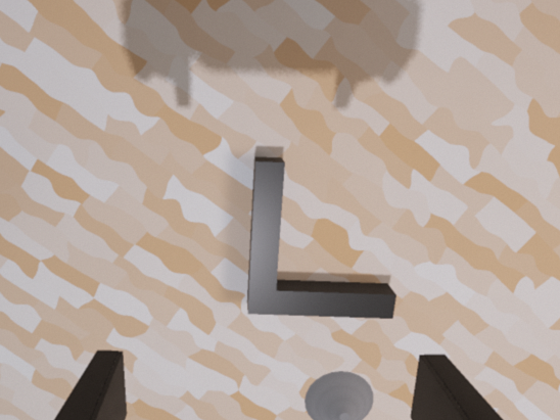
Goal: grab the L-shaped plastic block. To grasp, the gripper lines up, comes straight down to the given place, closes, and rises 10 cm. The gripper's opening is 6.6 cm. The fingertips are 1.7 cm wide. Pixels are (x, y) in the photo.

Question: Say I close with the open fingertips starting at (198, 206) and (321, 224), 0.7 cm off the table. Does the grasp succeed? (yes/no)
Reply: yes
